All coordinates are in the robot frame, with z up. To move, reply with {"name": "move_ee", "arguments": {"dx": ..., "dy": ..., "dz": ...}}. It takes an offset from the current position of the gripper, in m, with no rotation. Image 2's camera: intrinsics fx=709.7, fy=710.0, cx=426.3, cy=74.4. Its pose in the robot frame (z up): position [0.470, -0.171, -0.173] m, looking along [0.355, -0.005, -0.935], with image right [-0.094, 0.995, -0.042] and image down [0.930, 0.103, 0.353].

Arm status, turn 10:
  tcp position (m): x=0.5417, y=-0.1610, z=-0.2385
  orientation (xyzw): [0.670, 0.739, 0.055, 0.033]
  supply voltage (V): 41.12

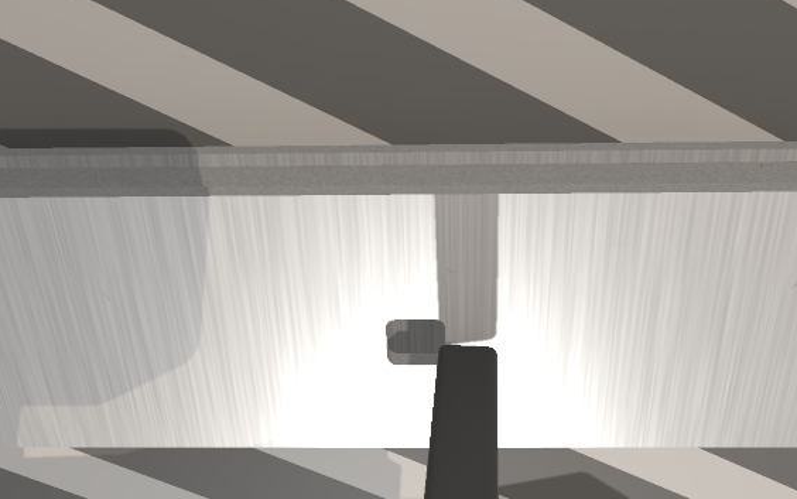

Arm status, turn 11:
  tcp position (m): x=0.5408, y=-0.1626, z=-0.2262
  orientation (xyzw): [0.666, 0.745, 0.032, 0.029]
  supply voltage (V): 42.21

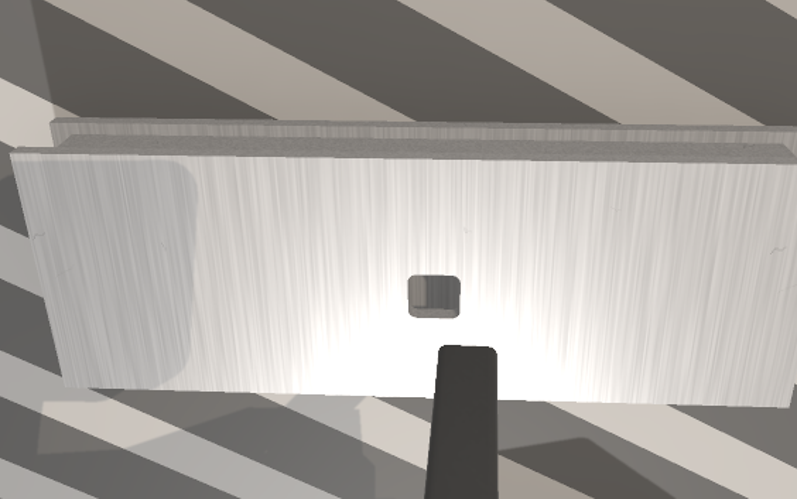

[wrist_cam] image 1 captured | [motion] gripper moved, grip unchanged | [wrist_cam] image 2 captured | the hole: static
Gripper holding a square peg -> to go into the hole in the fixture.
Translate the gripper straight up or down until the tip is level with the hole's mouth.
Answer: {"name": "move_ee", "arguments": {"dx": 0.0000, "dy": 0.0000, "dz": -0.0151}}
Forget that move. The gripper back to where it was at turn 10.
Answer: {"name": "move_ee", "arguments": {"dx": 0.0009, "dy": 0.0016, "dz": -0.0123}}
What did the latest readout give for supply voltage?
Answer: 42.21 V
